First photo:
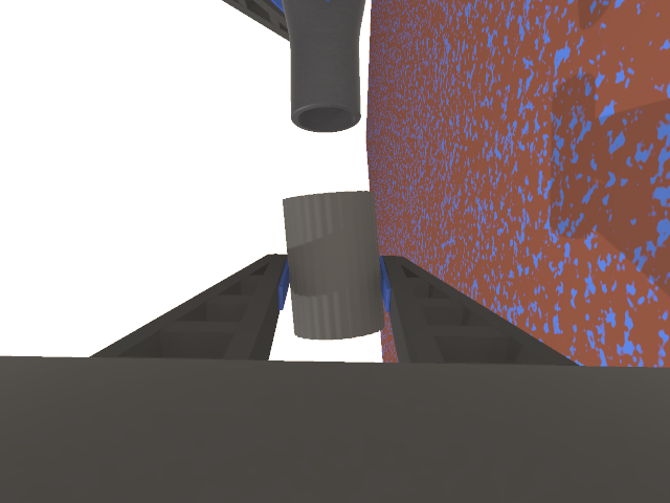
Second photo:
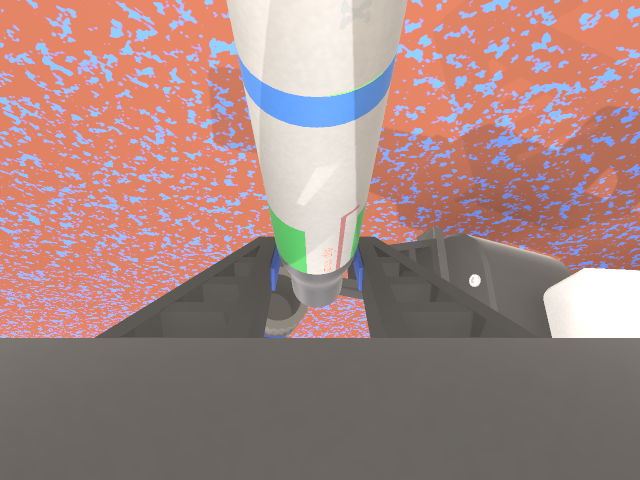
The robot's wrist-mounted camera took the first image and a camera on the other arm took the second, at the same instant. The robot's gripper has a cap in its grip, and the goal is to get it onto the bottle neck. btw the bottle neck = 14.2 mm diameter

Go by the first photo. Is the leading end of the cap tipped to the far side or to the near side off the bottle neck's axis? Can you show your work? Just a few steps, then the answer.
If it were straight, the cap would be seen about 76° from end-on
It's seen about 86° from end-on
Its rear end leans 86 - 76 = 10° to the far side, so its leading end points to the near side
So: Near side
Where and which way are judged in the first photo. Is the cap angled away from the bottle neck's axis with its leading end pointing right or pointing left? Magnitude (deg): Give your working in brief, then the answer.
Leading end at [328, 196]
30 mm back along its center line: [339, 328]
If it were straight, that would be at [330, 331]
The difference has a component of 9.1 px right
At about 4.5 px/mm, that's 9.1 / 4.5 = 2.0 mm
Its rear end leans asin(2.0 / 30) = 4° that way, so its leading end points left
So: Left, 4°
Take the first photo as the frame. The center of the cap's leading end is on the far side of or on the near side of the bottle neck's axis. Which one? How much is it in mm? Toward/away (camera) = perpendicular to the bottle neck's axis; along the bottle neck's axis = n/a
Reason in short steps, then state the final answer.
The first photo: leading end at [328, 196], bottle neck at [325, 119]
The second photo: leading end at [277, 297], bottle neck at [316, 284]
Let g be the gap along the axis, d the offset away from the first photo's camera, and s the offset to the right in the first photo
s ≈ 0.2 mm
In the first photo it looks 16.6 mm out along the axis: 0.92 g + 0.4 d = 16.6
In the second photo it looks -12.3 mm across the axis (right is positive): -1.0 d - 0.01 s = -12.3
Solving: g = 12.7 mm, d = 12.3 mm
So: Far side, 12.3 mm
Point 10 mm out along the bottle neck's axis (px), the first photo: [326, 167]
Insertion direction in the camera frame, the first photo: [-0.02, -0.99, 0.13]
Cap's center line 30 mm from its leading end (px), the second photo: [270, 315]
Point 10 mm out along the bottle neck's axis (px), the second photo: [316, 294]
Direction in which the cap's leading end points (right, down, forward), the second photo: [0.18, -0.34, -0.92]
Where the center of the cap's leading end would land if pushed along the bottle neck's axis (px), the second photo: [274, 283]
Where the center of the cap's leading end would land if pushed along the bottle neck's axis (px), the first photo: [327, 141]
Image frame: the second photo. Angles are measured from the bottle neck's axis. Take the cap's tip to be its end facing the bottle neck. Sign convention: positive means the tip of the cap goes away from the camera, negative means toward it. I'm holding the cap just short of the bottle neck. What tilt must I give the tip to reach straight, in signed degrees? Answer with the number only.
5
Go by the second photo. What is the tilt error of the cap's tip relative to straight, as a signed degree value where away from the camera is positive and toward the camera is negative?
-5°
